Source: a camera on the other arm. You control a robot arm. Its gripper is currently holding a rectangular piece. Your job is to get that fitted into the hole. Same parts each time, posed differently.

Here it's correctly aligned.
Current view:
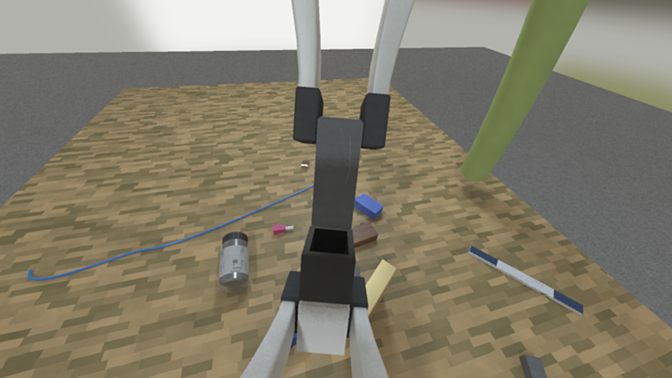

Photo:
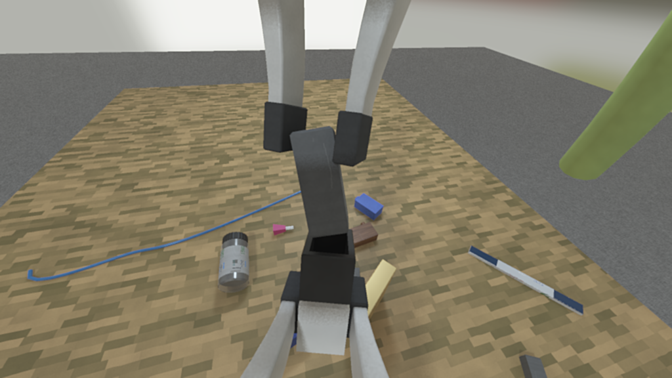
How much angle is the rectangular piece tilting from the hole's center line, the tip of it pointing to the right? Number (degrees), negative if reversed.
14
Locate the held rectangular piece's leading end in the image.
(331, 226)
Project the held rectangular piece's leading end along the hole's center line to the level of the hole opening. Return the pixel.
(330, 240)
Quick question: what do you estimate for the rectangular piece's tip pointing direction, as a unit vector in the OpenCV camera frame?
[0.16, 0.97, 0.18]

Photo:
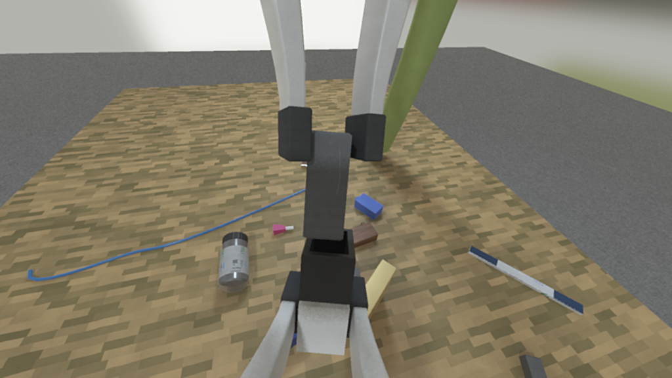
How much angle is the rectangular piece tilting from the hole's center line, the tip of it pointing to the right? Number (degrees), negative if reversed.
1
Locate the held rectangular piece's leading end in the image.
(324, 230)
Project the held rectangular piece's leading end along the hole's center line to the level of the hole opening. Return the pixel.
(323, 240)
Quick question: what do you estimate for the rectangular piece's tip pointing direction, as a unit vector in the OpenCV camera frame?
[-0.08, 0.98, 0.17]

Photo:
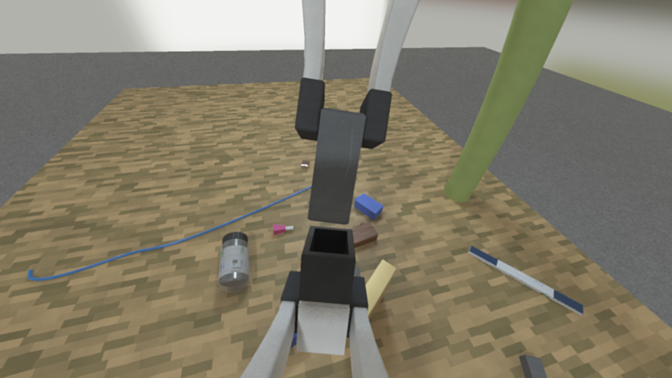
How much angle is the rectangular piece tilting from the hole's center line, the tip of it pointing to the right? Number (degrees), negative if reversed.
-3
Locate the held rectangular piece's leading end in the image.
(327, 215)
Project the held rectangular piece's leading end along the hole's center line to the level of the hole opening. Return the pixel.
(325, 241)
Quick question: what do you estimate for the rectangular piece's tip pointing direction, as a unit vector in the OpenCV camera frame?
[-0.14, 0.97, 0.17]
